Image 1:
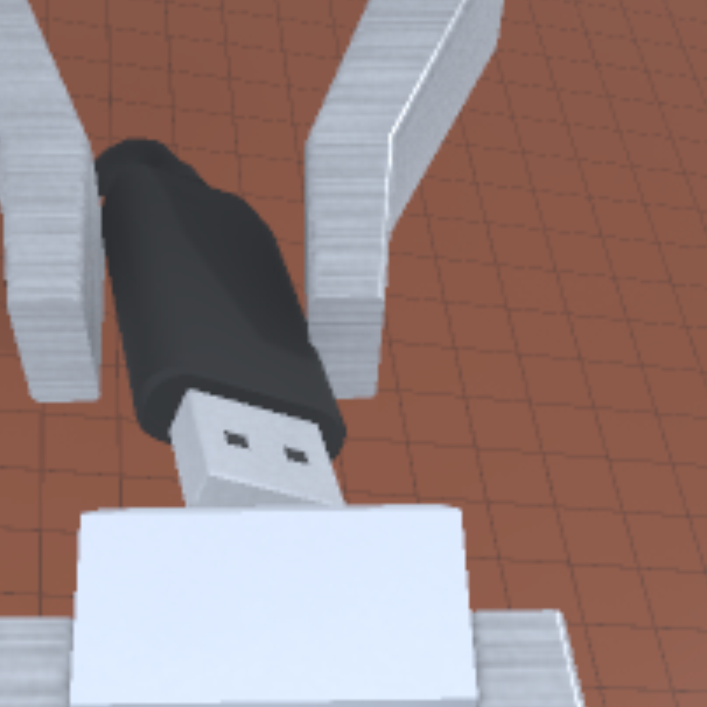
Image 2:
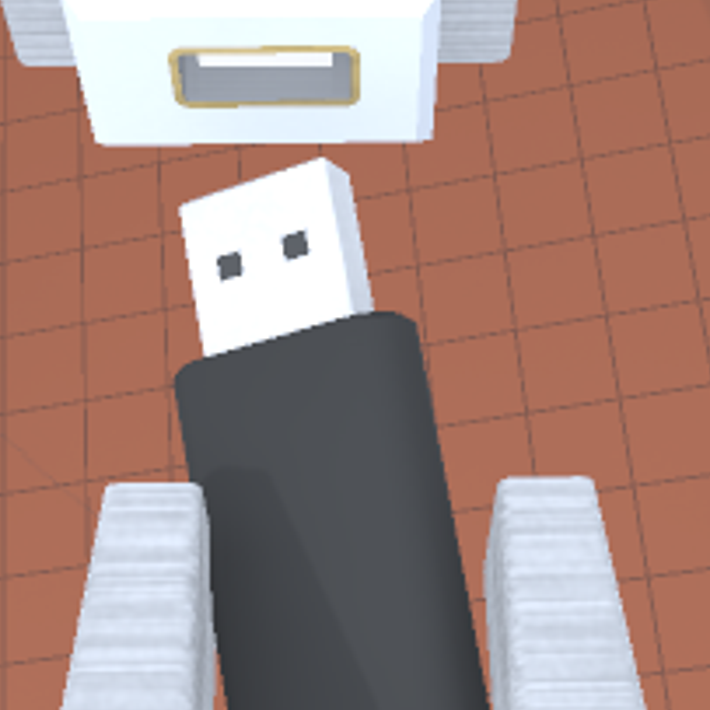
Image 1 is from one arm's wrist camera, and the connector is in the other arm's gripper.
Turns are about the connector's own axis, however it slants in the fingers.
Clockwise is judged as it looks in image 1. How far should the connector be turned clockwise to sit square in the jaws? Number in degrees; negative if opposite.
-23.8
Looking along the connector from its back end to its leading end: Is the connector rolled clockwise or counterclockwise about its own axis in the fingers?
Counterclockwise
